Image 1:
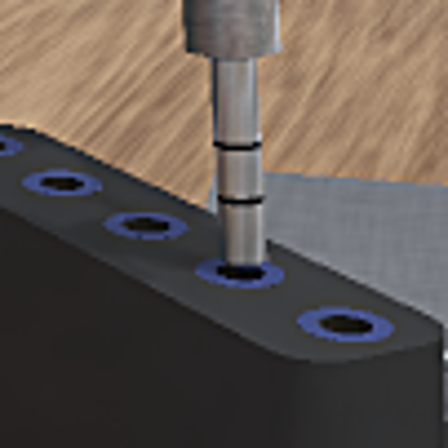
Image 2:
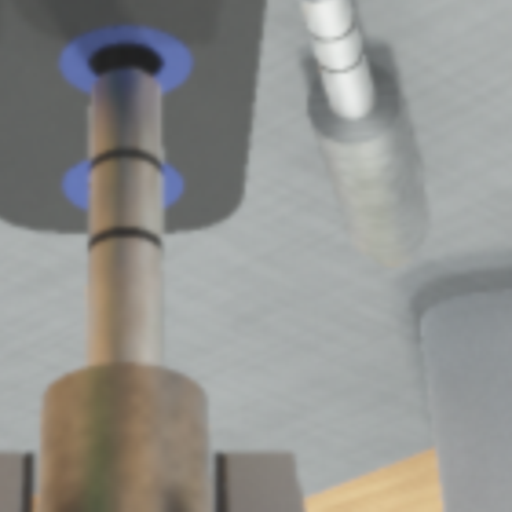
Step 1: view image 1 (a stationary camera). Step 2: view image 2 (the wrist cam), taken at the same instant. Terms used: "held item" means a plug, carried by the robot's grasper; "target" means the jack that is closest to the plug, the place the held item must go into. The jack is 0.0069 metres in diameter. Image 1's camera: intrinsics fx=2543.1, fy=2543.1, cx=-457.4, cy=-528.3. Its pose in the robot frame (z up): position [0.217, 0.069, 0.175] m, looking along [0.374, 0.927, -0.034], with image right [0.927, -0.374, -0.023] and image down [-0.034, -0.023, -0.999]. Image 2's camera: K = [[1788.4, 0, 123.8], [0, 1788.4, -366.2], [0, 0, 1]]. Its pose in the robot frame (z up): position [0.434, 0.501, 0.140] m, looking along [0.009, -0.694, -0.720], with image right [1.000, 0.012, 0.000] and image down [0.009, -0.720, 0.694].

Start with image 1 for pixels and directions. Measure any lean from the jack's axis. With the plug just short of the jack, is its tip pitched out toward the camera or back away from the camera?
Out toward the camera

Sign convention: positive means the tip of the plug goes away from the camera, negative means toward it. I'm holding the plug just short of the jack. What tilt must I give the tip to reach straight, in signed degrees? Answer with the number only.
3

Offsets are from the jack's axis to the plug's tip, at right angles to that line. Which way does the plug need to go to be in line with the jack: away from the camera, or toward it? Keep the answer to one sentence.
It needs to go away from the camera.

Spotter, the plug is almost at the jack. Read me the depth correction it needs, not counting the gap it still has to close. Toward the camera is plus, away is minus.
-1 mm
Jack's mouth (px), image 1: [240, 272]
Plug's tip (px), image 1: [244, 264]
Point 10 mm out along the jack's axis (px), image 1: [239, 201]
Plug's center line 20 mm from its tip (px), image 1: [236, 120]
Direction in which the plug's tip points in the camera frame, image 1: [0.05, 1.00, -0.02]
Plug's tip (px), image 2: [125, 82]
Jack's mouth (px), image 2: [126, 63]
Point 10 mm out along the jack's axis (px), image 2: [126, 162]
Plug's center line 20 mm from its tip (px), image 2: [125, 285]
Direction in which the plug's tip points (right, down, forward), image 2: [0.00, -0.65, 0.76]
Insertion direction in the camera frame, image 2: [0.00, -0.69, 0.72]
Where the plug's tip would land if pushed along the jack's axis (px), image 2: [125, 68]
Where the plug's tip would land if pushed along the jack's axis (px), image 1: [244, 274]

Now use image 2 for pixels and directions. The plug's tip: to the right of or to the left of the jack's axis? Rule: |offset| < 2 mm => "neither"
neither
